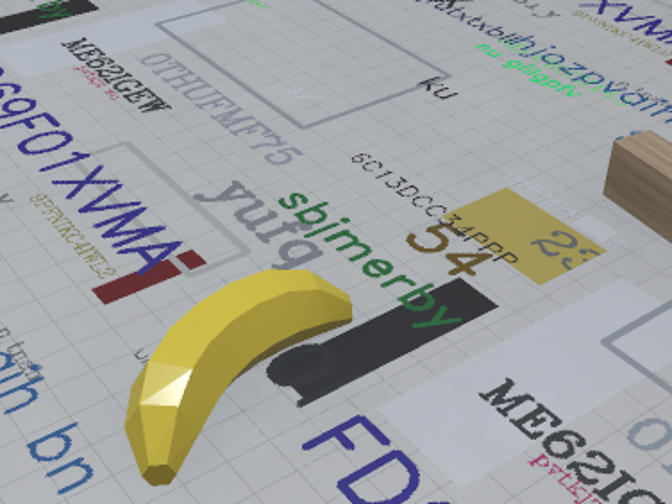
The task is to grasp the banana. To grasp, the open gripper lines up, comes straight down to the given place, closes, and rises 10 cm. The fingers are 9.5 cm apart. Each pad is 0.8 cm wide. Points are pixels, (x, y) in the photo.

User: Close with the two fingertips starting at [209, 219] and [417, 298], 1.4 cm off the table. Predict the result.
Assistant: The fingers miss it, and close on air.
